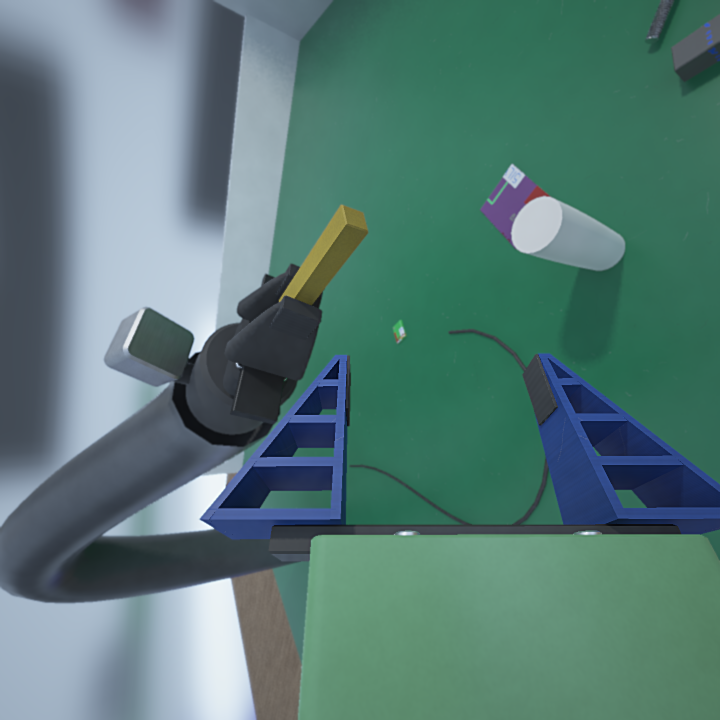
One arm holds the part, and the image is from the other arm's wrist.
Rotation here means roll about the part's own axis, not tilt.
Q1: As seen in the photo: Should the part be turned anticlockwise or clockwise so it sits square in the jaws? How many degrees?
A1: Clockwise, 15°

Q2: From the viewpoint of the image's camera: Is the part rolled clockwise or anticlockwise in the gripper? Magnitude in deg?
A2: Anticlockwise, 15°

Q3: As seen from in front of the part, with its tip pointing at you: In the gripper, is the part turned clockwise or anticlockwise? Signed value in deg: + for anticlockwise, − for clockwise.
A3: 15
